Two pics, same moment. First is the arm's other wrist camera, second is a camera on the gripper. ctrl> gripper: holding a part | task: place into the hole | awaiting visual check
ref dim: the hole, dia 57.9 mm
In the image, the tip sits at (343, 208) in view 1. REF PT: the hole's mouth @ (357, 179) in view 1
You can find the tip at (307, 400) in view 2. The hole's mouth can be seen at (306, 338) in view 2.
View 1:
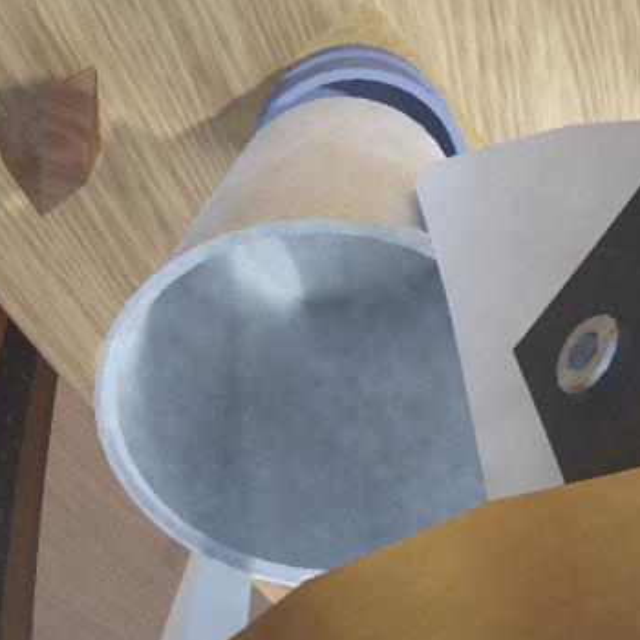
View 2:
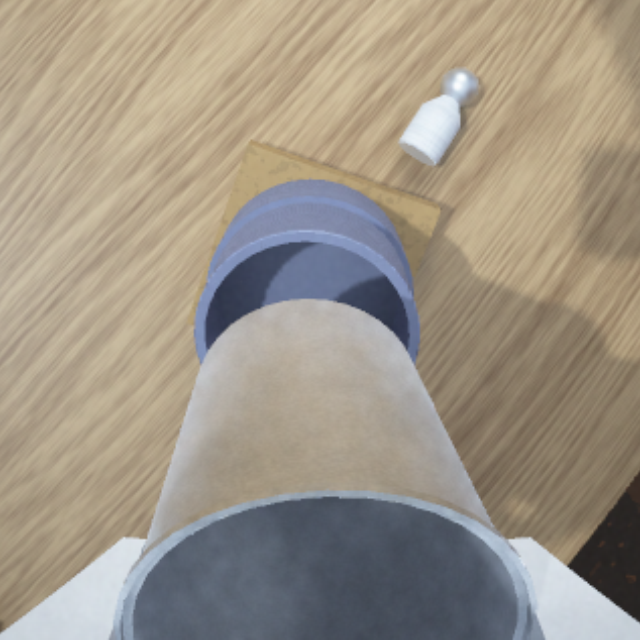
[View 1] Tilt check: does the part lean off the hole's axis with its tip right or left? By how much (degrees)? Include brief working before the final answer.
Tip at (343, 208)
50 mm back along its center line: (334, 308)
If it were straight, that would be at (343, 296)
The difference has a component of 8.8 px left
At about 5.73 px/mm, that's 8.8 / 5.73 = 1.5 mm
Its rear end leans asin(1.5 / 50) = 2° that way, so its tip points right
Answer: Right, 2°
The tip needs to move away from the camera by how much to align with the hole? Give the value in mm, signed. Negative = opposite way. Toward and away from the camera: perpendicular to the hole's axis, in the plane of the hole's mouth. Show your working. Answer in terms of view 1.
View 1: tip at (343, 208), hole at (357, 179)
View 2: tip at (307, 400), hole at (306, 338)
Let g be the gap along the axis, d the offset away from view 1's camera, and s the offset to the right in view 1
s ≈ -4.0 mm
In view 1 it looks 6.6 mm out along the axis: 0.27 g + 0.96 d + 0.04 s = 6.6
In view 2 it looks 15.7 mm out along the axis: 0.39 g - 0.55 d - 0.74 s = 15.7
Solving: g = 30.5 mm, d = -1.5 mm
Answer: +1.5
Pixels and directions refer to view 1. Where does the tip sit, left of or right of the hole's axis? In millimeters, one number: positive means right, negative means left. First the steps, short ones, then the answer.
Tip at (343, 208), hole at (357, 179)
Gap along the axis ≈ 30.6 mm
Pushed straight in, it lands at (343, 175)
Its miss has a component of 14.3 px left
Scale that way ≈ 3.56 px/mm
Offset = 14.3 / 3.56 = 4.0 mm
Answer: -4.0
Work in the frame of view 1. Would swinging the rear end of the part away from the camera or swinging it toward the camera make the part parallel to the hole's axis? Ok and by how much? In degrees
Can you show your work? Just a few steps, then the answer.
If it were straight, the part would be seen about 18° from end-on
It's seen about 21° from end-on
Its rear end leans 21 - 18 = 3° away from the camera, so its tip points toward the camera
Answer: Toward, 3°
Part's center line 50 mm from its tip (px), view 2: (316, 517)
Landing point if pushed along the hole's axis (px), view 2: (310, 351)
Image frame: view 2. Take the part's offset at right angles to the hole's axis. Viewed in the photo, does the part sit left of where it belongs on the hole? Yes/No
No
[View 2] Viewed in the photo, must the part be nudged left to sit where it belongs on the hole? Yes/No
Yes
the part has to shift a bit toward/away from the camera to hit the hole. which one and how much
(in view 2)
toward, 4.1 mm
